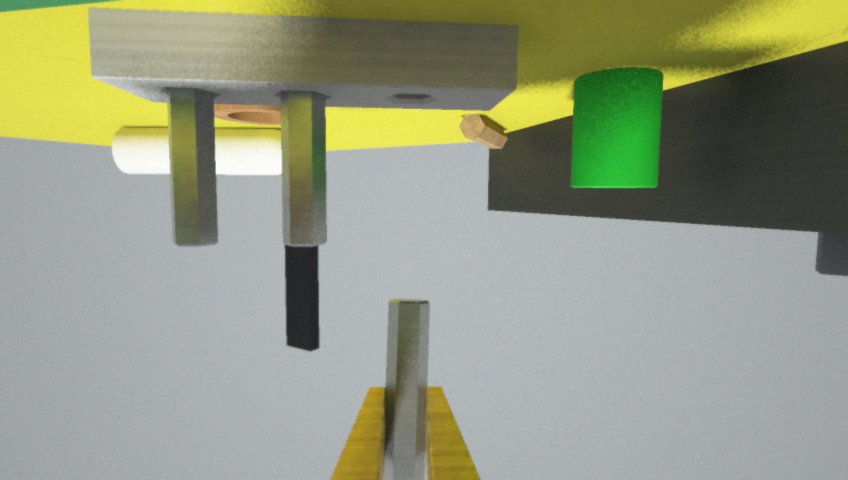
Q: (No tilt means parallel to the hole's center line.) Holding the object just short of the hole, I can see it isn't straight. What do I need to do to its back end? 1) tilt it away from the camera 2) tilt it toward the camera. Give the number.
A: 1

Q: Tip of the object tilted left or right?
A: Right

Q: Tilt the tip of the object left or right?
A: Left

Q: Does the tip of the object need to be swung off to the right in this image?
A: No.
